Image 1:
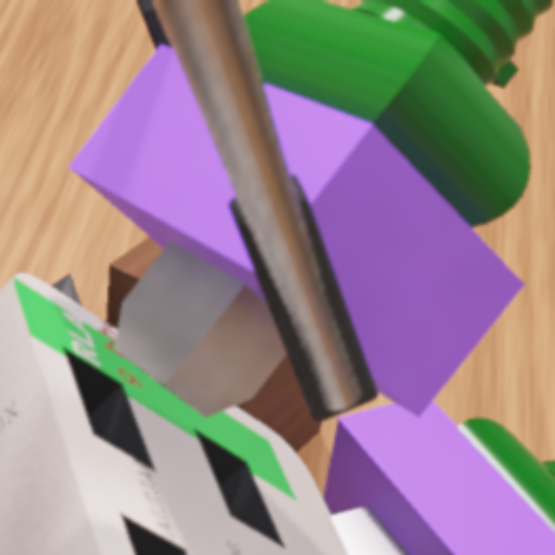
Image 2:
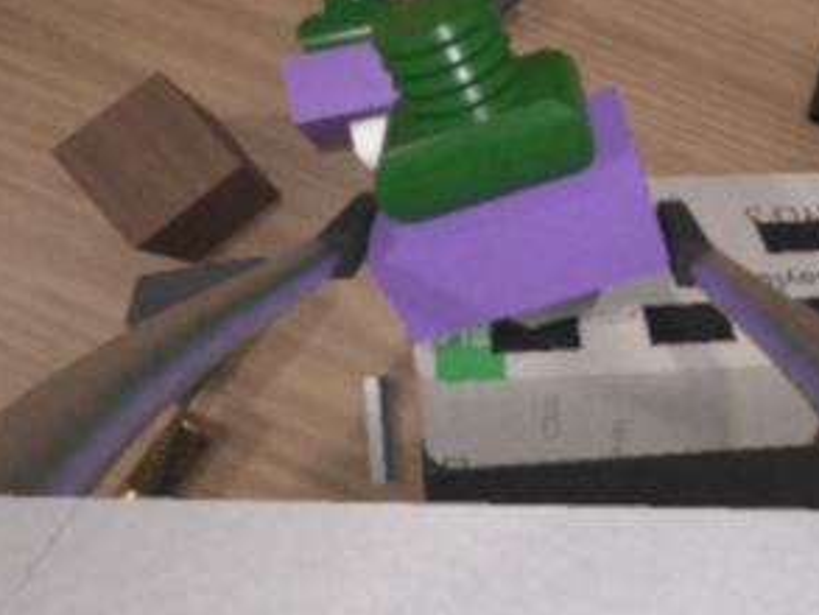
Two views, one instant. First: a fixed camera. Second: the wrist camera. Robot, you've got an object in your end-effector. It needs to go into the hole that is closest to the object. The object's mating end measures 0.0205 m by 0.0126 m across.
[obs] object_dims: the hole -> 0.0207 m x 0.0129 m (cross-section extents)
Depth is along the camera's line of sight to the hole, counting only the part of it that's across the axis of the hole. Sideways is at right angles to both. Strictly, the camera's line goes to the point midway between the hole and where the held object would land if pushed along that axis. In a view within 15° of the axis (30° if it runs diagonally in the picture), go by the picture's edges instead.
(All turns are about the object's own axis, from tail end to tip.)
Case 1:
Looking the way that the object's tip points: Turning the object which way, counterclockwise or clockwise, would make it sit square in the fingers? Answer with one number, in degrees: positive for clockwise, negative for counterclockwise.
5
